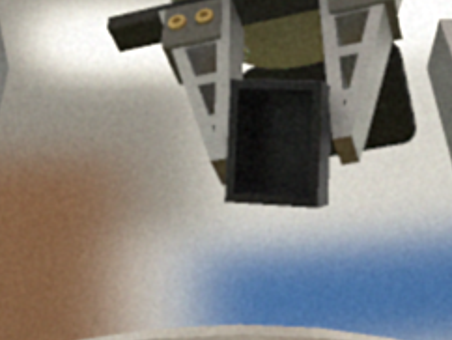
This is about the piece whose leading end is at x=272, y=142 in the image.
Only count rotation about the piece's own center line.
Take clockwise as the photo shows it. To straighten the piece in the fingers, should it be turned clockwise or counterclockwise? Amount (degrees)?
counterclockwise, 12.6 degrees
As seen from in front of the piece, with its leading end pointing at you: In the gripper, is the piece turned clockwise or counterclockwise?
clockwise
